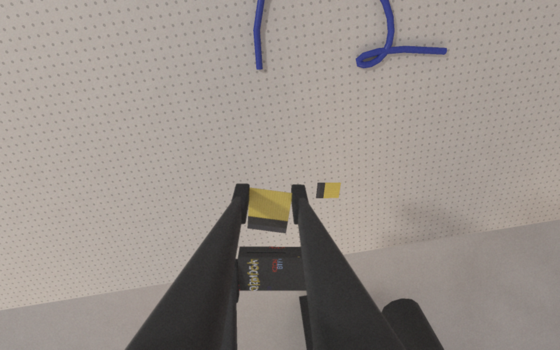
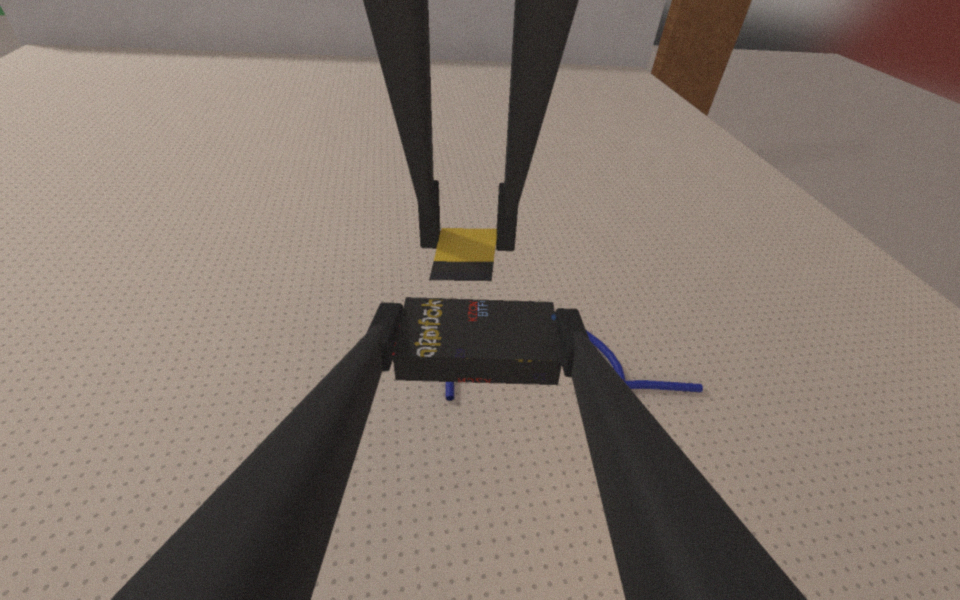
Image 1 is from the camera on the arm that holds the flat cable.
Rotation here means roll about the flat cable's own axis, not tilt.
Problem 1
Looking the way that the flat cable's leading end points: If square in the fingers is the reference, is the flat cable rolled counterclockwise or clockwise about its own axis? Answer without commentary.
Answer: Clockwise
